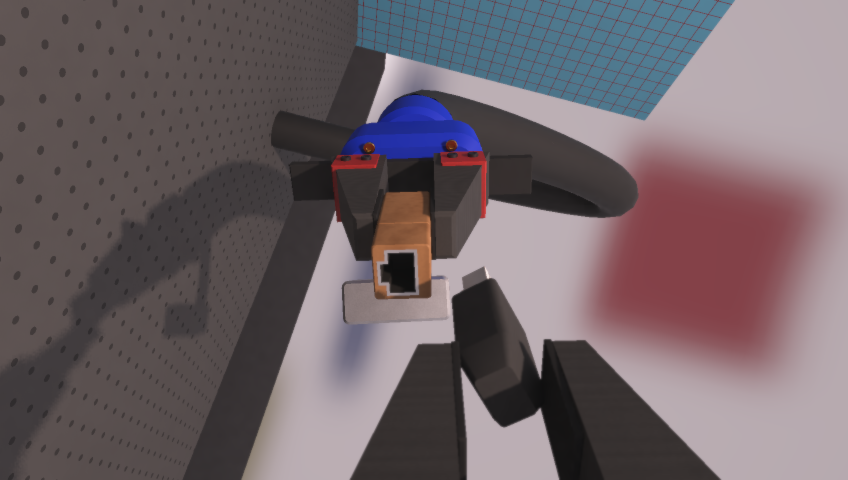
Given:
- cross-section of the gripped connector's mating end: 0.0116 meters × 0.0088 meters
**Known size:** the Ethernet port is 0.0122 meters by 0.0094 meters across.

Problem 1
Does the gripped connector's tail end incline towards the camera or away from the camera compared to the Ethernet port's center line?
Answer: towards
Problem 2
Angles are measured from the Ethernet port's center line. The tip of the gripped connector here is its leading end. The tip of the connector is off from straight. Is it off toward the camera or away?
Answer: away
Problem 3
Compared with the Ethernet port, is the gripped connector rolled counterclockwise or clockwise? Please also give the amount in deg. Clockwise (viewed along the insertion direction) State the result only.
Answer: counterclockwise, 27°
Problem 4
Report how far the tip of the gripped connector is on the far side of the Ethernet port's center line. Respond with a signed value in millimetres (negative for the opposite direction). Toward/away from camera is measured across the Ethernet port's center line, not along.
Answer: 2.5
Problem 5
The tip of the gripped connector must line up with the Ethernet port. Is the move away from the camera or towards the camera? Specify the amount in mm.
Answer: towards, 2.5 mm
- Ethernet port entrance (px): (401, 272)
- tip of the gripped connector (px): (483, 289)
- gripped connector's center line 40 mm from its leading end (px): (501, 378)
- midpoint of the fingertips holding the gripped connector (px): (499, 371)
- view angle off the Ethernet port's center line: 27°
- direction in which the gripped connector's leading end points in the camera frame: [0.01, -0.35, 0.94]
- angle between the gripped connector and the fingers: 5°
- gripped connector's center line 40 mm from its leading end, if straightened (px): (501, 386)
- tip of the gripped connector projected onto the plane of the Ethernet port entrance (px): (480, 277)
